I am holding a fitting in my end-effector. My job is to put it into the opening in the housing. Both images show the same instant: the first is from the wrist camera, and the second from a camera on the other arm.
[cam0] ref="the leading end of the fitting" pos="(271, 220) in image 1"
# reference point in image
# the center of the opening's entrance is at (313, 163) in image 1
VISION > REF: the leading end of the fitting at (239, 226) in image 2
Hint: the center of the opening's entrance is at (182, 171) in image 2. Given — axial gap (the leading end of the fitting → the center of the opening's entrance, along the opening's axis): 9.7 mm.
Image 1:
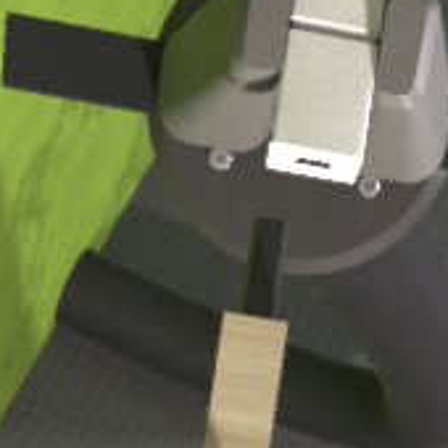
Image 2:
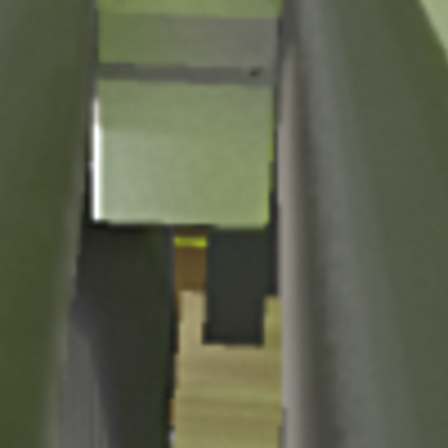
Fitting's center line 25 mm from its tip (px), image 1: (243, 404)
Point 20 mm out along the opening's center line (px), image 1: (291, 307)
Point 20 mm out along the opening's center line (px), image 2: (175, 336)
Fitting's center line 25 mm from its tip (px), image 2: (227, 417)
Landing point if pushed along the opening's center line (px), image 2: (245, 143)
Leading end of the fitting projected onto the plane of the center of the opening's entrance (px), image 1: (282, 148)
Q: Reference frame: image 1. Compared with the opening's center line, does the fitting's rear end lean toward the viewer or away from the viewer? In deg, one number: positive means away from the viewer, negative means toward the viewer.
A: 0
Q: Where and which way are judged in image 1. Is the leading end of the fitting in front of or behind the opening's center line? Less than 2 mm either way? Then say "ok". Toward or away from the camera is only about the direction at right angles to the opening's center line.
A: In front
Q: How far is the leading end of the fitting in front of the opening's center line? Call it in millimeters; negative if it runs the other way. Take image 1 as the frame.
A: 2.8
